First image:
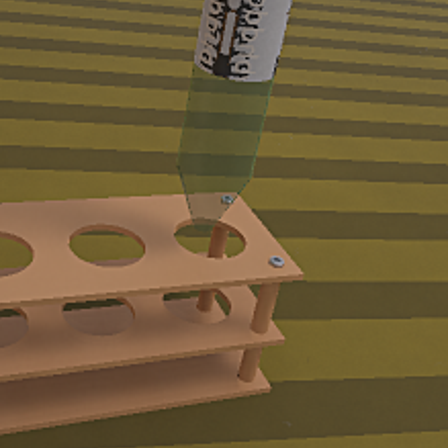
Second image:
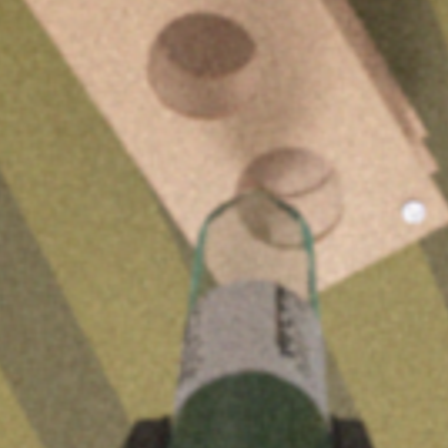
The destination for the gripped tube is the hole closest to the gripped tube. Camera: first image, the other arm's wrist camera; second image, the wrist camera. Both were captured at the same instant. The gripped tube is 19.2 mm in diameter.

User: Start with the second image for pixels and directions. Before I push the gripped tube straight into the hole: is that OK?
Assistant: Not yet. Move the gripped tube 6 mm right and 2 mm away from the camera. Then guide it straight in.
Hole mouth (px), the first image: (210, 237)
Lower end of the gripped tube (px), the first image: (202, 226)
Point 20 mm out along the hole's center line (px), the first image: (223, 173)
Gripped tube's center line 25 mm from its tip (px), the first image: (219, 141)
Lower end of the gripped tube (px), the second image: (256, 202)
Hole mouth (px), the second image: (289, 198)
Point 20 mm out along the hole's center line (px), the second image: (291, 251)
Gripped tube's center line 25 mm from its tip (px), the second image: (254, 272)
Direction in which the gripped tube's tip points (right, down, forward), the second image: [0.00, -0.28, 0.96]
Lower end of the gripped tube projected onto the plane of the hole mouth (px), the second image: (257, 187)
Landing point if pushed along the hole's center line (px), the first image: (198, 246)
